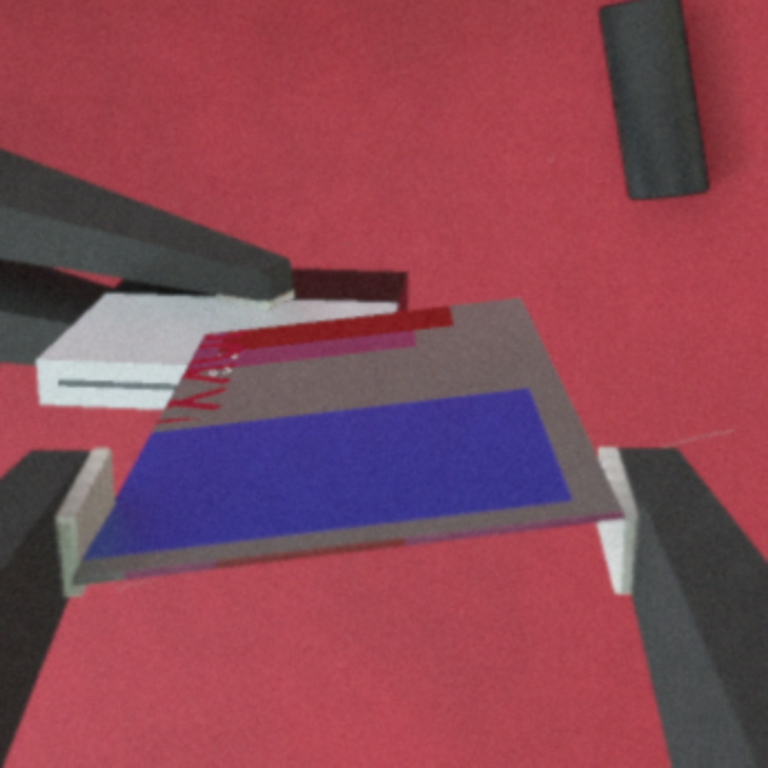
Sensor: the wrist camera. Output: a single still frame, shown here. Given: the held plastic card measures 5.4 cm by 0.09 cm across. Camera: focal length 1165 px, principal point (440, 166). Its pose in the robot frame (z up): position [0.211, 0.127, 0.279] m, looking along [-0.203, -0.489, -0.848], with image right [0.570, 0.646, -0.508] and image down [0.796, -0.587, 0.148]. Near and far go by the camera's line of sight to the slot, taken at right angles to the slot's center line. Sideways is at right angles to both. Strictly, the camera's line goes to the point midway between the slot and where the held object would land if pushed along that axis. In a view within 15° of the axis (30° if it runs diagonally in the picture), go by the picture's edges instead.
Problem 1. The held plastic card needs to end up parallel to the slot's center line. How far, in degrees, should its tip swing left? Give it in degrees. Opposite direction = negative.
-3.8
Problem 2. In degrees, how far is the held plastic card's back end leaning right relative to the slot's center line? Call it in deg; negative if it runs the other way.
3.8
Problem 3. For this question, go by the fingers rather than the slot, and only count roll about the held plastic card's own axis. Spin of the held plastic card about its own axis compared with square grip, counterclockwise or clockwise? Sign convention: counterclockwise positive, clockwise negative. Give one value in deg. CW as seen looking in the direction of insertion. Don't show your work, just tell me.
6.1
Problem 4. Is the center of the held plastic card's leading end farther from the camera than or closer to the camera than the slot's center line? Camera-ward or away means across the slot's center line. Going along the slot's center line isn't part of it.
Closer
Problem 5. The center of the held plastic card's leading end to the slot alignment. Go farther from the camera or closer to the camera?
Farther
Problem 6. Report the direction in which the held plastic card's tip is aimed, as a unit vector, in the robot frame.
[-0.34, -0.44, -0.83]
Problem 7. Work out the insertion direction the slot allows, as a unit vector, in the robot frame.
[-0.34, -0.28, -0.90]
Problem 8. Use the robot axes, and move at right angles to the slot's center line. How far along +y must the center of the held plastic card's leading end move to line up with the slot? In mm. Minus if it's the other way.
-31.6
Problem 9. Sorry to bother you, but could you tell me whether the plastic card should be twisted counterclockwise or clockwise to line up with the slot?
Clockwise
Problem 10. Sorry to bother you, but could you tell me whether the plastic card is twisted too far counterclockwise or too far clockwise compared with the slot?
Counterclockwise
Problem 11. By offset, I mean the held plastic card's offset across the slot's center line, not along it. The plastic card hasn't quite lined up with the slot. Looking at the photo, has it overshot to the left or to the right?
It has overshot to the right.
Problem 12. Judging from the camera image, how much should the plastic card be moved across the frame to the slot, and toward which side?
18.5 mm toward the left
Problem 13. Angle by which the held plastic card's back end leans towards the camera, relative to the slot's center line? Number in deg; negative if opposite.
8.7
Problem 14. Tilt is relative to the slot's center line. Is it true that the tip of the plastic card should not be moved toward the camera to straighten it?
No
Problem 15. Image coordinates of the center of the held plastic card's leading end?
(363, 317)
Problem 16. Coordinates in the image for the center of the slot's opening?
(204, 388)
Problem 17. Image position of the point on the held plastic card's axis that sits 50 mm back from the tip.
(357, 420)
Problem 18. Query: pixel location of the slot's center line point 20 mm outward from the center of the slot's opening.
(170, 439)
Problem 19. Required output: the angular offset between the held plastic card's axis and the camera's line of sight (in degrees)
15.1°
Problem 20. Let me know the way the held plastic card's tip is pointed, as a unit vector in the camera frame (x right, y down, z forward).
[-0.05, -0.13, 0.99]
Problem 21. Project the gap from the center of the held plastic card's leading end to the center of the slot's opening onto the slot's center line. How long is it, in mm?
5.8 mm
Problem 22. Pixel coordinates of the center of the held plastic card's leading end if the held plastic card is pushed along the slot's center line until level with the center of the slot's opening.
(368, 306)
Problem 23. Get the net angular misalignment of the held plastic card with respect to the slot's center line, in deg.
9.5°
